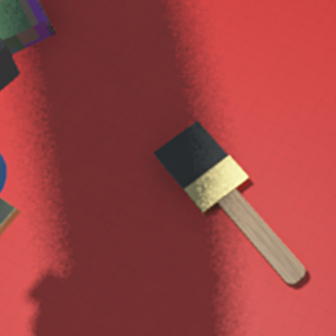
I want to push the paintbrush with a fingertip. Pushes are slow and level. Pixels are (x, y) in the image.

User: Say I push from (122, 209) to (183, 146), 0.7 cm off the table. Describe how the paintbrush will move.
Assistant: It slides, and turns clockwise by about 15° (seen from above).
